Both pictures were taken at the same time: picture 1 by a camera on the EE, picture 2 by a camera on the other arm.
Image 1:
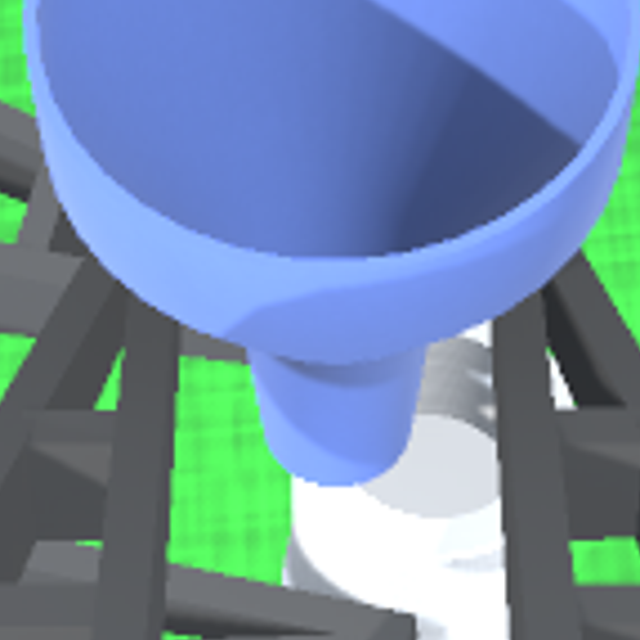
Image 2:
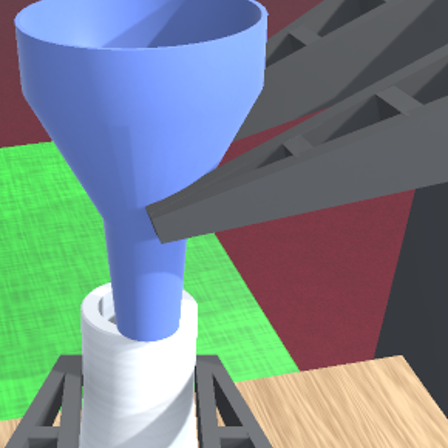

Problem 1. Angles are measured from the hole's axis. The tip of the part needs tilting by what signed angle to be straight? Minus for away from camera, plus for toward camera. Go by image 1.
-2°
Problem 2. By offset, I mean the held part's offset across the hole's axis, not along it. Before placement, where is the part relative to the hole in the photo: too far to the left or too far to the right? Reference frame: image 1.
It's too far to the left.
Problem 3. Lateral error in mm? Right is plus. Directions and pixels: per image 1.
-7.5 mm
